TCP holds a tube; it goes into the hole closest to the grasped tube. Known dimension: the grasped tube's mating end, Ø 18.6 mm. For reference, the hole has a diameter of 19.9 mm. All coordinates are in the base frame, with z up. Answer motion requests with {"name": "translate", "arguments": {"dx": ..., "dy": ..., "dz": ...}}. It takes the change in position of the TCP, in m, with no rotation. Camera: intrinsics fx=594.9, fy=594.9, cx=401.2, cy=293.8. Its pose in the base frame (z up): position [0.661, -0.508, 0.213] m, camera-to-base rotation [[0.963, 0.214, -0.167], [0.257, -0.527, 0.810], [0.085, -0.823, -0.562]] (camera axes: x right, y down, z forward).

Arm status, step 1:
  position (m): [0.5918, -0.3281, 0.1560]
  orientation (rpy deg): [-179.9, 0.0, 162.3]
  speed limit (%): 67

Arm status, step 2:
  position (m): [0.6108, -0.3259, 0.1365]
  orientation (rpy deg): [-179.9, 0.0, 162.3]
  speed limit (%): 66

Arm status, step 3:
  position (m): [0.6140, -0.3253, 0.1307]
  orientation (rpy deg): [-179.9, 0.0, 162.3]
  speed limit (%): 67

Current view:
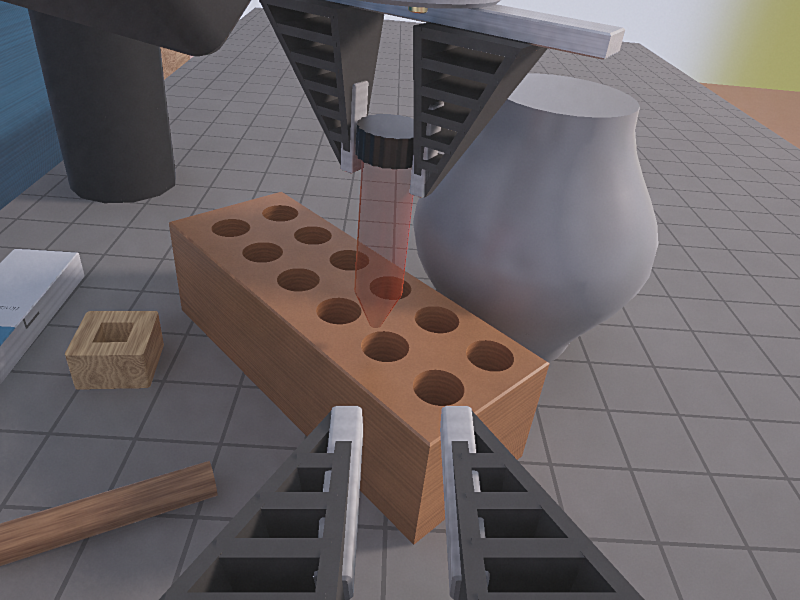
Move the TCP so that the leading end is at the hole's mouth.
{"name": "translate", "arguments": {"dx": 0.0048, "dy": 0.0002, "dz": -0.0100}}
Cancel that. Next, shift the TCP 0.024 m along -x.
{"name": "translate", "arguments": {"dx": -0.0240, "dy": 0.0000, "dz": 0.0000}}
